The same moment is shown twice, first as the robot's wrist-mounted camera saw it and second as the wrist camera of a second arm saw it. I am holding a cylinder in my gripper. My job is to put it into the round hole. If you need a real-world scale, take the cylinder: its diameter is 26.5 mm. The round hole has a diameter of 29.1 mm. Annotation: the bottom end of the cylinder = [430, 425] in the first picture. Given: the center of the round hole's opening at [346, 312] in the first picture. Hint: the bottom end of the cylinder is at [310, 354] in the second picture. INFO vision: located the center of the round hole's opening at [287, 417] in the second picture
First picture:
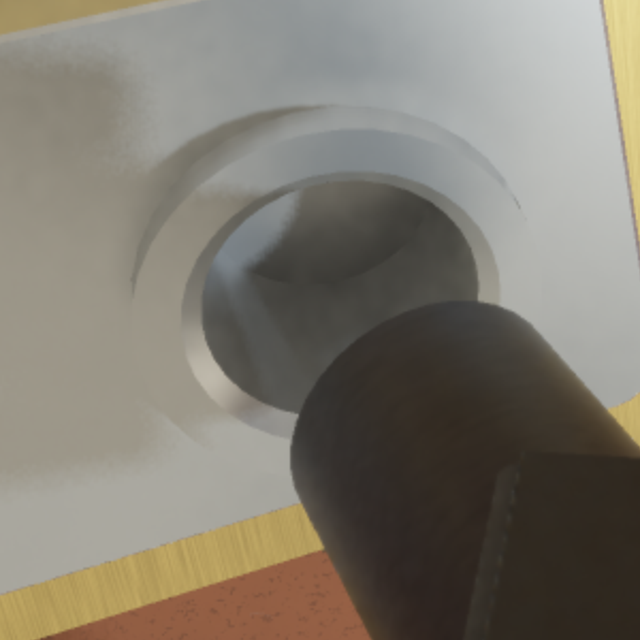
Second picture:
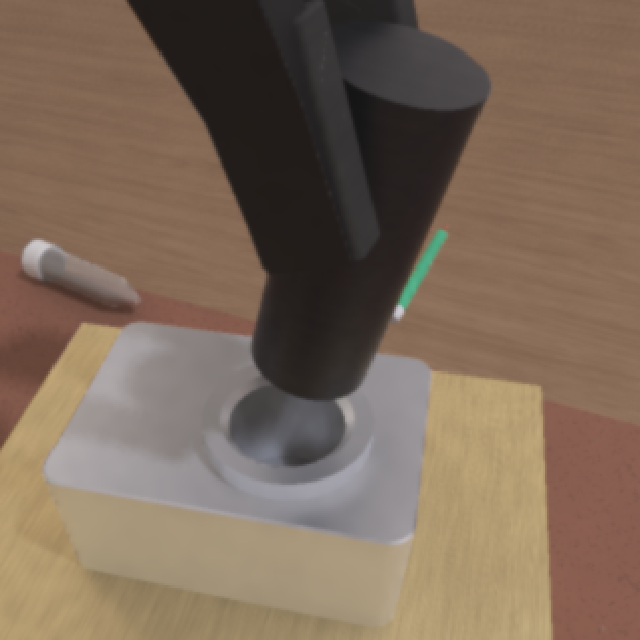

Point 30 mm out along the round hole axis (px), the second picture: [288, 319]
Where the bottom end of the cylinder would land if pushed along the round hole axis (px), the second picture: [307, 423]
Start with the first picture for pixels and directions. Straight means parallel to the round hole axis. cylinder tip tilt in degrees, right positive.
-12
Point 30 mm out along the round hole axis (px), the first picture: [385, 488]
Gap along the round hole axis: 21.9 mm
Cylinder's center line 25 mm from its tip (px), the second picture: [339, 264]
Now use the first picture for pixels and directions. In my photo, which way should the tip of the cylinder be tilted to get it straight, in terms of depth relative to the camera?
Away from the camera
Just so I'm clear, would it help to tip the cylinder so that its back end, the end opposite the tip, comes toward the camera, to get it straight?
Yes
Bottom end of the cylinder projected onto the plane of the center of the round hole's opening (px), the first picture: [396, 306]
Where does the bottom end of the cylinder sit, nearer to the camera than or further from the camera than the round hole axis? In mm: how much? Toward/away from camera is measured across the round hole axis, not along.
1.0 mm further
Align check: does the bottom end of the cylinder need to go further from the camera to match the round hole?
No
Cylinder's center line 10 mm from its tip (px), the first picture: [472, 487]
